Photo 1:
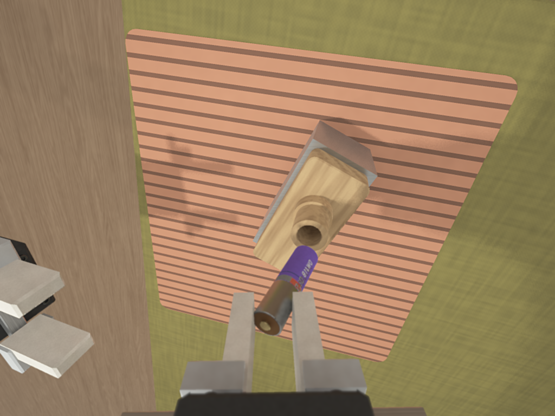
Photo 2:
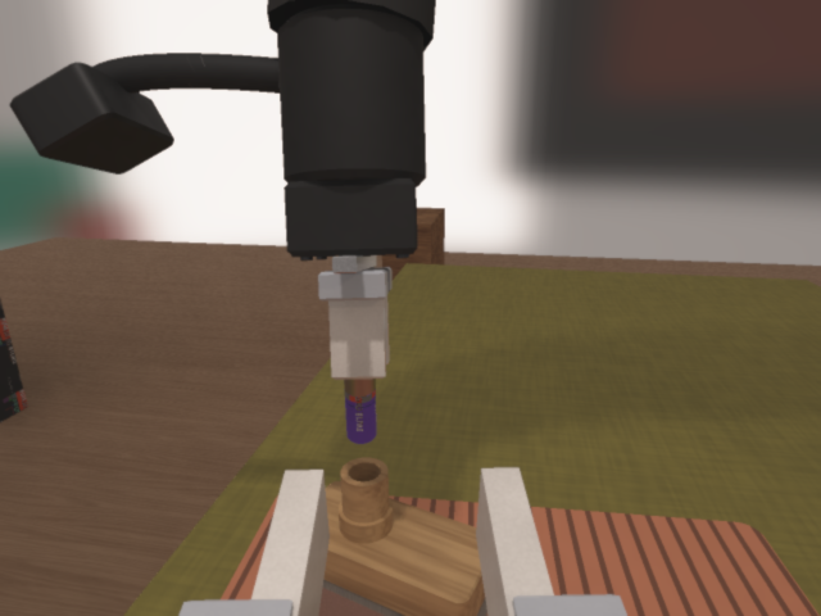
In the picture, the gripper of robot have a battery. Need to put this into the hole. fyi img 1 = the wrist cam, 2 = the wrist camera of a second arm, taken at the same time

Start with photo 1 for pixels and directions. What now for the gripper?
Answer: Tilt the battery's tail end 13 degrees right and 3 degrees towards the camera, pivoting on its tip. Shift the battery 0.8 mm away from the camera. Then slide it straight in.
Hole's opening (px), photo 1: (309, 236)
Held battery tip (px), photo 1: (306, 255)
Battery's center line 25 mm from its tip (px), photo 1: (288, 285)
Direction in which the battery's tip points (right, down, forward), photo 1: [0.42, -0.45, 0.79]
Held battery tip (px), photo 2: (361, 433)
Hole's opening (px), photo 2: (364, 471)
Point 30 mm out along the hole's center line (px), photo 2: (362, 417)
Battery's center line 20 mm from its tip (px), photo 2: (360, 402)
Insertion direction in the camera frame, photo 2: [0.00, 0.95, 0.32]
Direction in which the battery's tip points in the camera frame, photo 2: [-0.02, 0.85, 0.53]
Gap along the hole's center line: 20.9 mm
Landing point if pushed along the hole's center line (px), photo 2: (362, 470)
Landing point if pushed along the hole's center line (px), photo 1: (309, 235)
